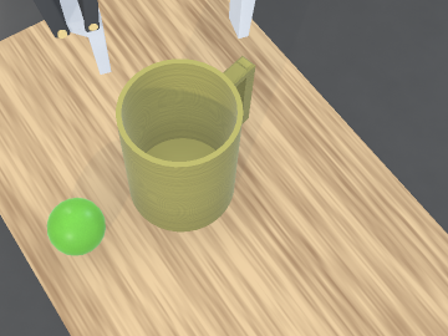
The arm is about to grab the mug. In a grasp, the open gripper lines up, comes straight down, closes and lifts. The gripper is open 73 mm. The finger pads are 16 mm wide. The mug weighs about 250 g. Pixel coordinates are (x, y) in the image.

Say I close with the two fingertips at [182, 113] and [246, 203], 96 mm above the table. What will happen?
It's held firmly, and lifts cleanly.
